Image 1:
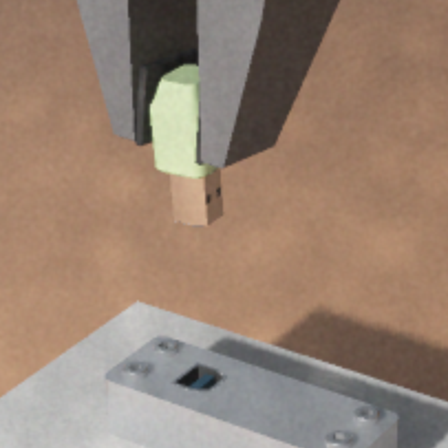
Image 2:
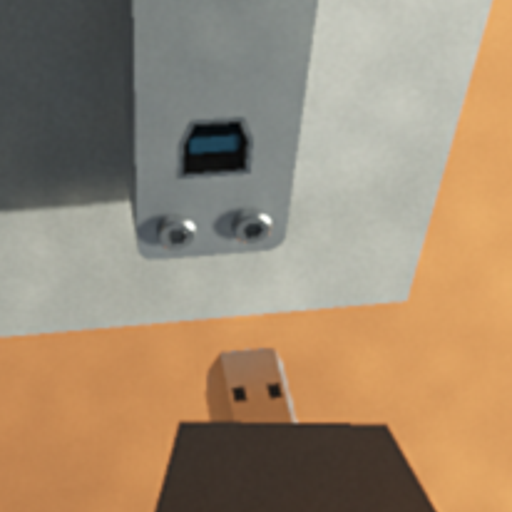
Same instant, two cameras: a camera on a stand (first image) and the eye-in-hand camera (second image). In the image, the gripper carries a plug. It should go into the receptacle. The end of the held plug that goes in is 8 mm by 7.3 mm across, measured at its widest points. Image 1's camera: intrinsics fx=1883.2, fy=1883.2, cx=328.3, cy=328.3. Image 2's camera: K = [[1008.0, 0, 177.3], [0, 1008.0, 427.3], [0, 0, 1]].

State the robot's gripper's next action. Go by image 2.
Tilt the plug's rear end 3° toward the viewer, pivoting on its tip. Move the plug 2.9 mm to the right. Then push it straight in.
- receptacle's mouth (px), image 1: (201, 378)
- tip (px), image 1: (200, 217)
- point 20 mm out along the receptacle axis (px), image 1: (197, 295)
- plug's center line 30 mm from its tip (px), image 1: (188, 77)
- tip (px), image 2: (244, 370)
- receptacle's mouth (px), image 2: (215, 148)
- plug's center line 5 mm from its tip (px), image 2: (252, 408)
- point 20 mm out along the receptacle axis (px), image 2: (243, 257)
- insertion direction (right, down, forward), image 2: [-0.14, -0.79, 0.60]
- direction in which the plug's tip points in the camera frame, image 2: [-0.14, -0.82, 0.56]
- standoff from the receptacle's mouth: 36.4 mm
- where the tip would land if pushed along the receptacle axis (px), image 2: (193, 152)
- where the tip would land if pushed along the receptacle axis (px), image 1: (207, 371)
